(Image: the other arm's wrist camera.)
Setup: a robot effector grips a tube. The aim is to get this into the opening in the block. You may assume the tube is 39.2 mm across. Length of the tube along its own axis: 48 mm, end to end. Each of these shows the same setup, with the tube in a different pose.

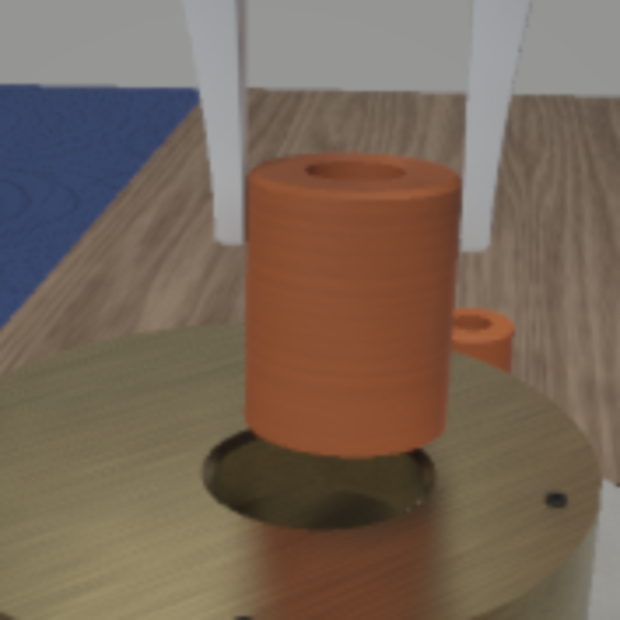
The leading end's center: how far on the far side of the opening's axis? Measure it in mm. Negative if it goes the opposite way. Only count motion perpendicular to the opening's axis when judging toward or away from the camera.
+9

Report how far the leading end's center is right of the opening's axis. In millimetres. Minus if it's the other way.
+5

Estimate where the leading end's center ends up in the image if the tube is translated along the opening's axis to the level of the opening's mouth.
(344,448)

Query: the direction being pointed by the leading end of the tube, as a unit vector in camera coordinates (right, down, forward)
[-0.01, 0.94, 0.35]

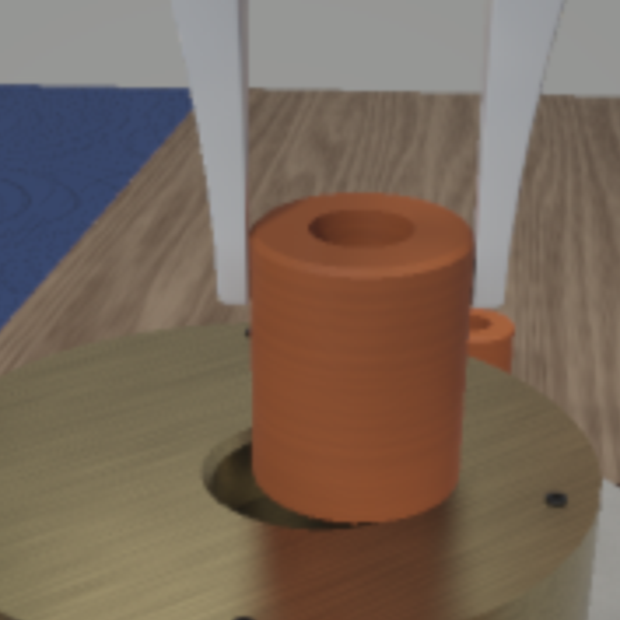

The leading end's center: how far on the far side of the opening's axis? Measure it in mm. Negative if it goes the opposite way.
0

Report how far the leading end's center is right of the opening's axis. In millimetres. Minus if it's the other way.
+7

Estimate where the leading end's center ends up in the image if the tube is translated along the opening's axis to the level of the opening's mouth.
(355,471)

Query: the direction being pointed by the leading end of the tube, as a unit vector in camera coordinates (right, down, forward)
[0.02, 0.88, 0.47]

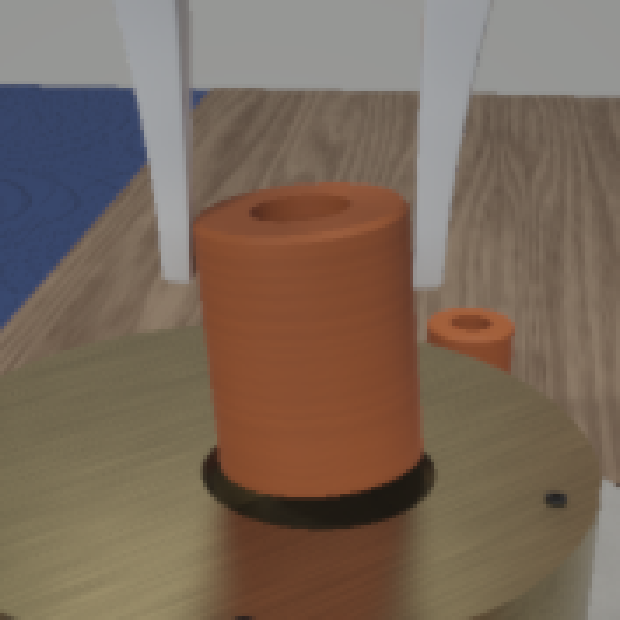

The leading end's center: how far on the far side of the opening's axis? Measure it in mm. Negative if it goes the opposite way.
+3

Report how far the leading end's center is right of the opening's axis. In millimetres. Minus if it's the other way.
+1

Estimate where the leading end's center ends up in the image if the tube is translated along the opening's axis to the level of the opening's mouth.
(320,461)

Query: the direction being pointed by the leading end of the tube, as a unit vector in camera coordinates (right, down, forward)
[0.10, 0.92, 0.37]

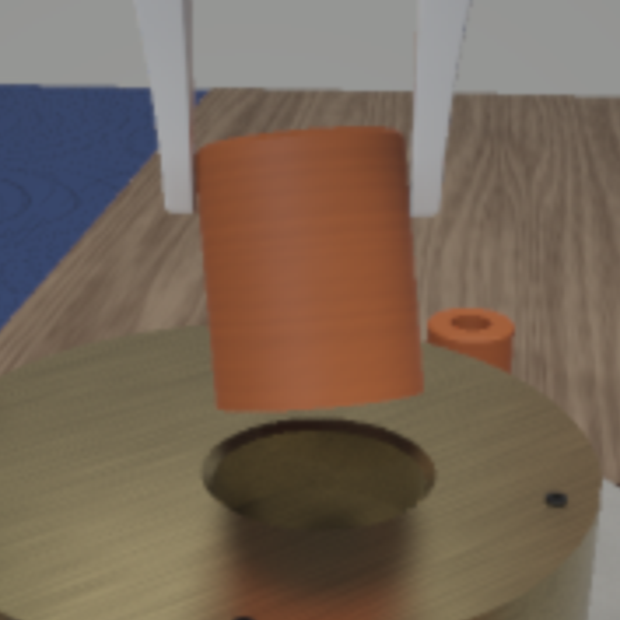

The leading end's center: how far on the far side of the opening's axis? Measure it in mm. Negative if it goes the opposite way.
+2

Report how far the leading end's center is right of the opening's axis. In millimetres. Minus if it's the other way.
0

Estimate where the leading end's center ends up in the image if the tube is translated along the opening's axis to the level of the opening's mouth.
(319,463)

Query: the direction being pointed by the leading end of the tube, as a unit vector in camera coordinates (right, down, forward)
[0.09, 0.99, 0.09]

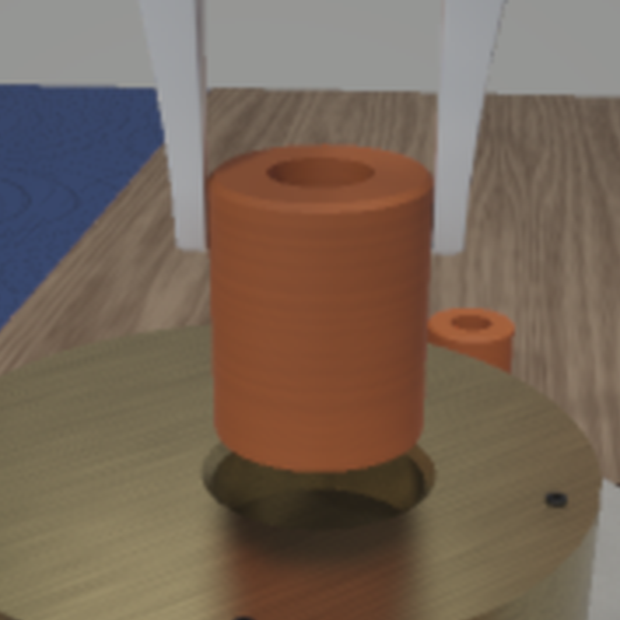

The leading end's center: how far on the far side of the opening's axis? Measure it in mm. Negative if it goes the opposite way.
0

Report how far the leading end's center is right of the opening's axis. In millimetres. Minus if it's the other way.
0

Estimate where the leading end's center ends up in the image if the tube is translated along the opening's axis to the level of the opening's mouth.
(318,469)

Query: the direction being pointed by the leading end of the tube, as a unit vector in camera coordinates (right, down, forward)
[0.01, 0.90, 0.43]

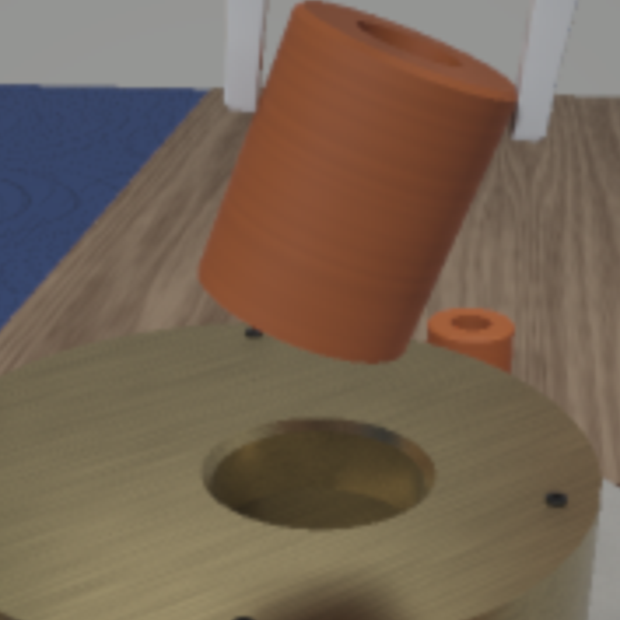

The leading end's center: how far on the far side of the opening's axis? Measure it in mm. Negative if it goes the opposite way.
-7

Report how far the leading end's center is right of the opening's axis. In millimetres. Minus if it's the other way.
-3

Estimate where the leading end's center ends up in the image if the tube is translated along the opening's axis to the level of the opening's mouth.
(302,486)

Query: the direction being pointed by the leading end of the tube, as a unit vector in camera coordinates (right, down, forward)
[-0.34, 0.85, 0.41]

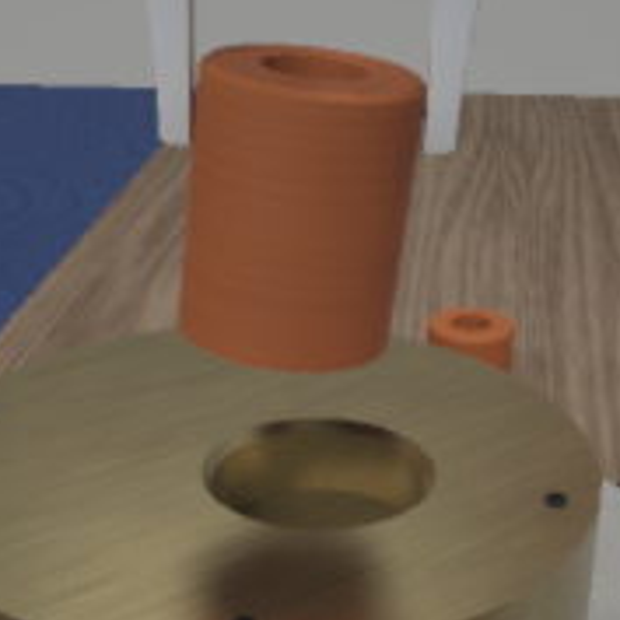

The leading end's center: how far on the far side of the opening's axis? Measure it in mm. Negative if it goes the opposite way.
+4

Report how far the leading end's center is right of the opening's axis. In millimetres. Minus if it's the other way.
-7

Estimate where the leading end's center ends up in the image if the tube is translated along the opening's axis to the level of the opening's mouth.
(283,459)

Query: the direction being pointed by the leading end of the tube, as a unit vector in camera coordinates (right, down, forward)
[-0.10, 0.90, 0.43]

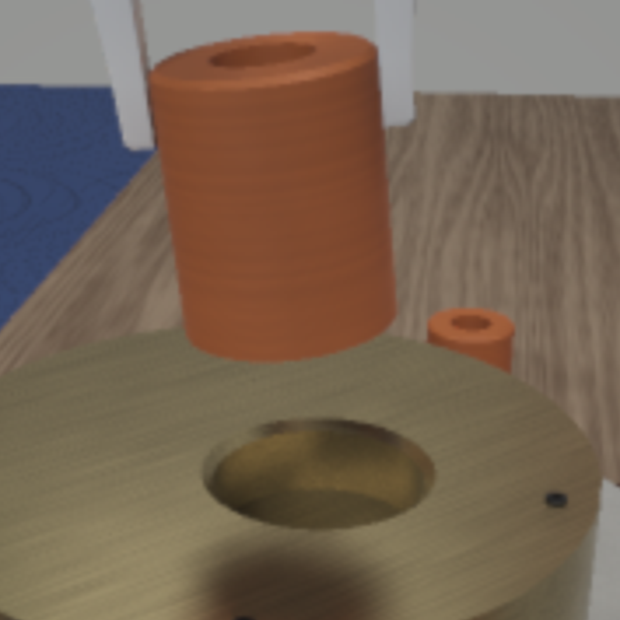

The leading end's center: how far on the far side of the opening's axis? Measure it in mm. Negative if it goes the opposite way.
+3

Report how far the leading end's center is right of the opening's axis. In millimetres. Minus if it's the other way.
-5

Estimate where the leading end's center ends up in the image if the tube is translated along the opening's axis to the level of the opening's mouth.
(291,460)

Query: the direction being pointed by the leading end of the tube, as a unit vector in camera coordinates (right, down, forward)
[0.11, 0.90, 0.42]
